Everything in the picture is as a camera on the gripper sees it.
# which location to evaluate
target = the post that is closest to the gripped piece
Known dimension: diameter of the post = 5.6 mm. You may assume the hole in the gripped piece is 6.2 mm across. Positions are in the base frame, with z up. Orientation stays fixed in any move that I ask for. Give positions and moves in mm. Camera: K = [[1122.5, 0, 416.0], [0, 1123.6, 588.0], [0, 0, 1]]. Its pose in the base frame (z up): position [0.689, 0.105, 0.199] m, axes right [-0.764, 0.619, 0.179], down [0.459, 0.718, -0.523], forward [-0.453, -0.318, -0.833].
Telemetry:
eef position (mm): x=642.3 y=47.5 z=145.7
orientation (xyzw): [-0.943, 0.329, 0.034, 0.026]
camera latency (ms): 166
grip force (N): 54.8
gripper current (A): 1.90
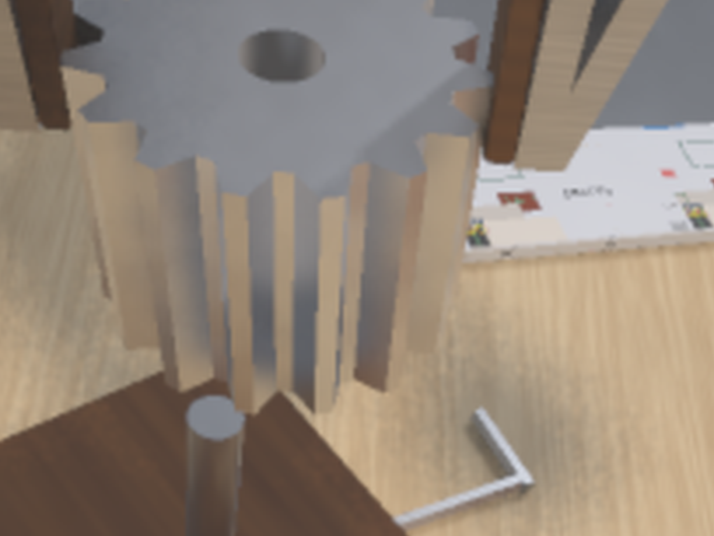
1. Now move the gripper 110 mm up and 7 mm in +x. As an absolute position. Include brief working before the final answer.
Now at x=642.3 y=47.5 z=145.7
Move by x=7.0 y=0.0 z=110.0
x: 642.3 + 7.0 = 649.3
y: 47.5 + 0.0 = 47.5
z: 145.7 + 110.0 = 255.7
=> x=649.3 y=47.5 z=255.7
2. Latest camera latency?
166 ms
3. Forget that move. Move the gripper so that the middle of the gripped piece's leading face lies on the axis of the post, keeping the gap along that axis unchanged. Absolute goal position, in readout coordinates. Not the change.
x=646.2 y=44.1 z=145.7
